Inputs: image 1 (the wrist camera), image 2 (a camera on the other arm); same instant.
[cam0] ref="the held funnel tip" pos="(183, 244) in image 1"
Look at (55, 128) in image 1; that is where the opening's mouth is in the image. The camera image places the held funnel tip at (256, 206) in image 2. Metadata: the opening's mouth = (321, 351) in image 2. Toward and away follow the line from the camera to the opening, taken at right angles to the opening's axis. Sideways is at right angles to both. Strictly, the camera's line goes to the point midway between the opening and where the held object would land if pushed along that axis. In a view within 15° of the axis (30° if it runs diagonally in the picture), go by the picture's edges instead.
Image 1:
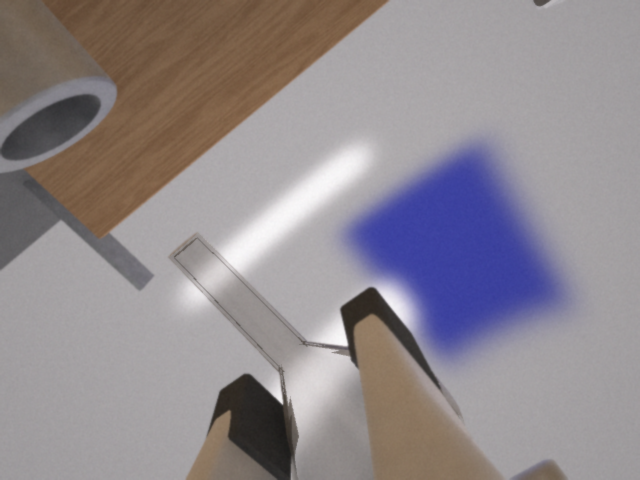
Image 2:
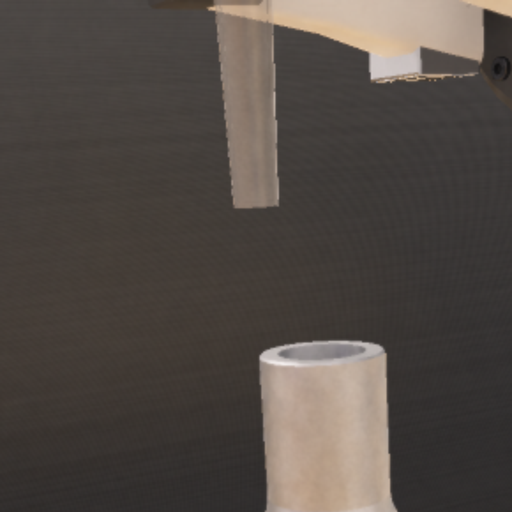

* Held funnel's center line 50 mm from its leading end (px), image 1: (327, 391)
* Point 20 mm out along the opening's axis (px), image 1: (151, 224)
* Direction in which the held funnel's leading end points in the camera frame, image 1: [-0.60, -0.74, -0.29]
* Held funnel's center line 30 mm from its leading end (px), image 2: (244, 23)
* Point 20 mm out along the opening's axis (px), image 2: (316, 240)
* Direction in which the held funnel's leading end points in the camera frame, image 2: [0.06, 0.97, 0.24]
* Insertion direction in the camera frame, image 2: [0.06, 0.97, 0.24]
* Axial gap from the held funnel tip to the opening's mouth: 26 mm
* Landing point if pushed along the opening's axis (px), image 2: (265, 357)
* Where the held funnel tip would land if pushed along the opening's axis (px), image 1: (79, 138)

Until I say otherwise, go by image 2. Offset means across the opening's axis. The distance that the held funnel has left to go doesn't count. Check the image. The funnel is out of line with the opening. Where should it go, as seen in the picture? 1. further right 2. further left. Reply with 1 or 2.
1

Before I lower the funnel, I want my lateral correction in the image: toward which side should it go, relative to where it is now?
The right.

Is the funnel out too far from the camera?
No

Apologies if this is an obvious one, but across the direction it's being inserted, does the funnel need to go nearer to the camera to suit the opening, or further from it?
further

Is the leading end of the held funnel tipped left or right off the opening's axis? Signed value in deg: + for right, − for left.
0
